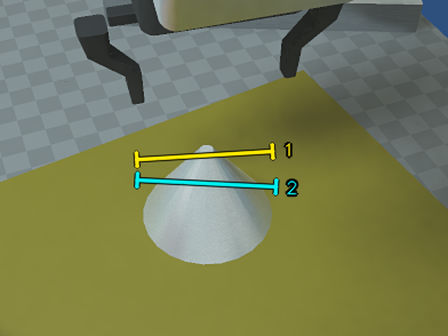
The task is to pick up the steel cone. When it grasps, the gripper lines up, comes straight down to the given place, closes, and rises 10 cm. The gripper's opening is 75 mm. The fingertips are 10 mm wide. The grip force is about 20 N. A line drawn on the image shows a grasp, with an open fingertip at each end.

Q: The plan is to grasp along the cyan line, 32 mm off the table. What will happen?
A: It slips out of the fingers as they lift.
